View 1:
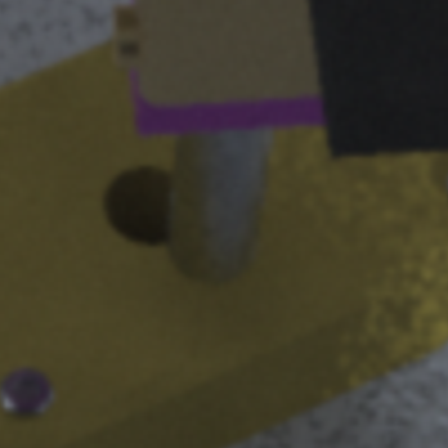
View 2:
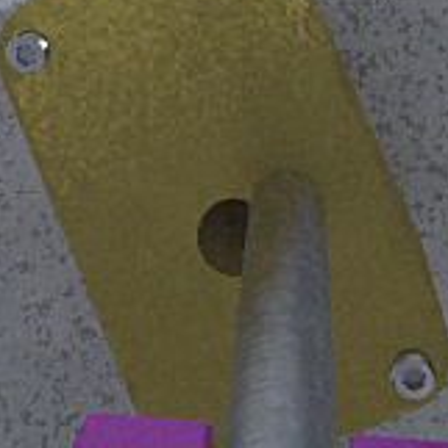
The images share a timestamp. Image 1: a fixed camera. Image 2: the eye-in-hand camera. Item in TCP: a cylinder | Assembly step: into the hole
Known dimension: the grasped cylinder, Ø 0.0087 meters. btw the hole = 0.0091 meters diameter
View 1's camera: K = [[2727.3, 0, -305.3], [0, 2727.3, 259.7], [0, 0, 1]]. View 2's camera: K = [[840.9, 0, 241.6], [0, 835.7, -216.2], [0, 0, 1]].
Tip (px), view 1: (211, 245)
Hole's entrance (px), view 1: (149, 205)
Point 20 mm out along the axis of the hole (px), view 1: (176, 98)
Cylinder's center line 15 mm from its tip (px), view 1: (220, 167)
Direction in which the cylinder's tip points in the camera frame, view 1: [0.11, 0.48, 0.87]
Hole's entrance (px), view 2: (235, 237)
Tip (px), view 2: (287, 205)
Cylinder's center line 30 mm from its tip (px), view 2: (281, 408)
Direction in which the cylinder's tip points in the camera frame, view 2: [0.07, -0.04, 1.00]
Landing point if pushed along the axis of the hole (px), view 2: (287, 195)
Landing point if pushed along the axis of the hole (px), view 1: (207, 257)
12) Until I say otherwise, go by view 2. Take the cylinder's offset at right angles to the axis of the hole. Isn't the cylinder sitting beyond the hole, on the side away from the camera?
No
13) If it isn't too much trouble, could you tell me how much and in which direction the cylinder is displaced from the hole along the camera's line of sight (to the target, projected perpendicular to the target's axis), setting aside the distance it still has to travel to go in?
5.7 mm toward the camera
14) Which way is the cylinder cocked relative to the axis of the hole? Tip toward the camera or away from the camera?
Toward
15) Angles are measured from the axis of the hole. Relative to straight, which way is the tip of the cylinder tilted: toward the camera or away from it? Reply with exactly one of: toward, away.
toward
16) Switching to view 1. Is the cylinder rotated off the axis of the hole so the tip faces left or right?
Right
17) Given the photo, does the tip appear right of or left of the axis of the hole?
Right
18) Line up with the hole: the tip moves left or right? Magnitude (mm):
Left, 6.9 mm
